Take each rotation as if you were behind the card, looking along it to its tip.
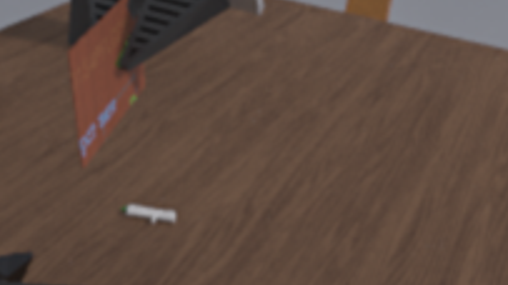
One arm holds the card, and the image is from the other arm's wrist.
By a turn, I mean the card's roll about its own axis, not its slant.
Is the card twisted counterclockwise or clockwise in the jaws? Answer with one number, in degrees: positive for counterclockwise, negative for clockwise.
-8
